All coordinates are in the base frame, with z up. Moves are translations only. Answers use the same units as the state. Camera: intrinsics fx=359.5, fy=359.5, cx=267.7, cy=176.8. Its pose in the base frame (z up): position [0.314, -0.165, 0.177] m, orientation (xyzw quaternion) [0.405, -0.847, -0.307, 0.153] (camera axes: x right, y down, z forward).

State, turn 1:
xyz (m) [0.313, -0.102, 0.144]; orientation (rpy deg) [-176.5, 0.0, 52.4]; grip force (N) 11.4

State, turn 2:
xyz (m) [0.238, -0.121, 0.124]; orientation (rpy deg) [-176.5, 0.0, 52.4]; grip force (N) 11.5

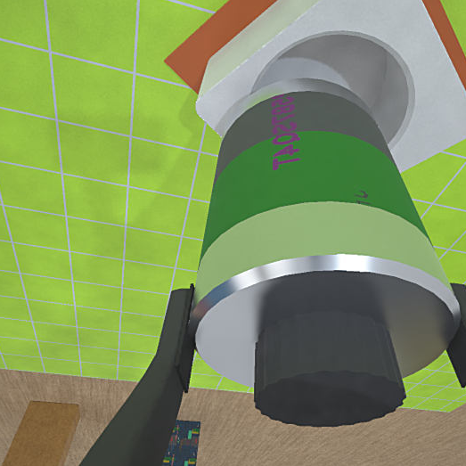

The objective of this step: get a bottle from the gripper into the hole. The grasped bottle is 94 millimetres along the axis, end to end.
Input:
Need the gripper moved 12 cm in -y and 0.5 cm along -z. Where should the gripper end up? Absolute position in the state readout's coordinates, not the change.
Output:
[0.238, -0.241, 0.119]
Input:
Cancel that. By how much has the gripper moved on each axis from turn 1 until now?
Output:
[-0.075, -0.019, -0.020]
